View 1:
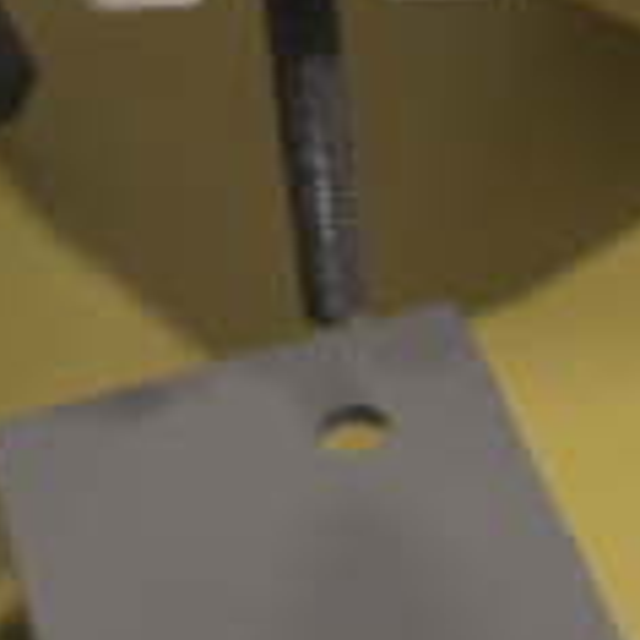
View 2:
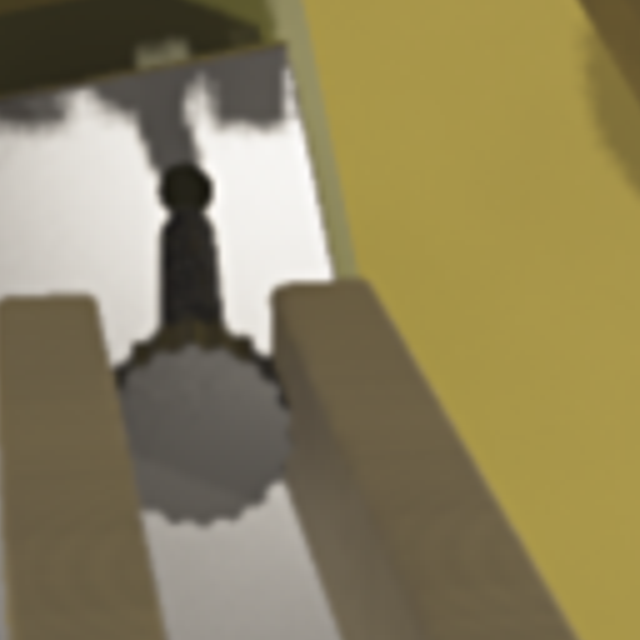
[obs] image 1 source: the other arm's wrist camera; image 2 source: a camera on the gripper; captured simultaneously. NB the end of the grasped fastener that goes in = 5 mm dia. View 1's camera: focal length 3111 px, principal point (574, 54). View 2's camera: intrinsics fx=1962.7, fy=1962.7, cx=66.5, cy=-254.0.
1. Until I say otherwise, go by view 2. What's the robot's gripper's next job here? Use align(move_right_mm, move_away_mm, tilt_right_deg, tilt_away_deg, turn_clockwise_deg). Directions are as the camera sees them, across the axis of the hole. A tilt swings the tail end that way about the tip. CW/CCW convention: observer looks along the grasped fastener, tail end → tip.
align(0.0, 0.0, 0, 0, 0)
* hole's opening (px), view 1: (351, 428)
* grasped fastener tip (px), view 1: (336, 308)
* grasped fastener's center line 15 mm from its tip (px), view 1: (316, 137)
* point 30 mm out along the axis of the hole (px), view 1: (311, 92)
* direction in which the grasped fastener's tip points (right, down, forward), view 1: [0.05, 0.81, 0.58]
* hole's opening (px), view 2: (185, 191)
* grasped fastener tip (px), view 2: (187, 234)
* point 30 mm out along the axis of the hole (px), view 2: (192, 321)
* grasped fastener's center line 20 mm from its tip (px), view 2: (192, 328)
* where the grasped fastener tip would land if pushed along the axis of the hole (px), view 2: (185, 191)
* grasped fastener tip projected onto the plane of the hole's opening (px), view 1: (351, 428)
